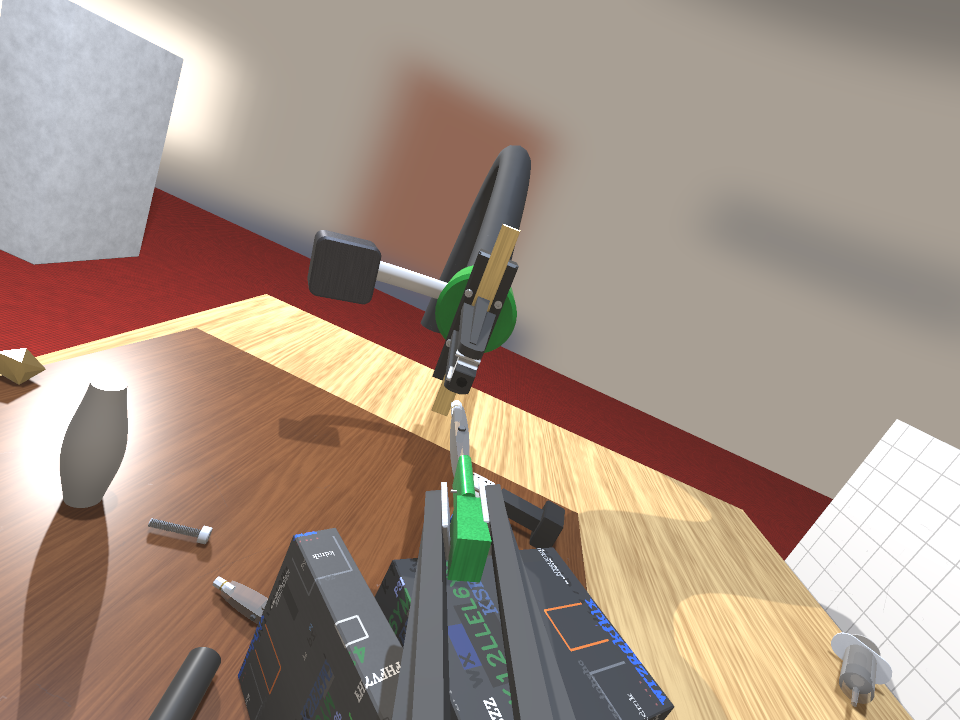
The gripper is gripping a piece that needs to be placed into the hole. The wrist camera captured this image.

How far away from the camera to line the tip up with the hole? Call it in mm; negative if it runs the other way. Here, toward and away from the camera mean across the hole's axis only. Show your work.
Tip at (456, 404), hole at (461, 382)
Gap along the axis ≈ 22.3 mm
Pushed straight in, it lands at (462, 379)
Its miss has a component of 3.2 px closer to the camera
Scale that way ≈ 2.19 px/mm
Offset = 3.2 / 2.19 = 1.5 mm
Final answer: +1.5

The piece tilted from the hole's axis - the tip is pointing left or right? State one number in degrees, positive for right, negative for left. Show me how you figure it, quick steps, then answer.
Tip at (456, 404)
50 mm back along its center line: (463, 496)
If it were straight, that would be at (433, 492)
The difference has a component of 30.4 px right
At about 3.73 px/mm, that's 30.4 / 3.73 = 8.2 mm
Its back end leans asin(8.2 / 50) = 9° that way, so its tip points left
Final answer: -9

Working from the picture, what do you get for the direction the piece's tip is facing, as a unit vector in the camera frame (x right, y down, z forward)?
[-0.09, -0.41, 0.91]
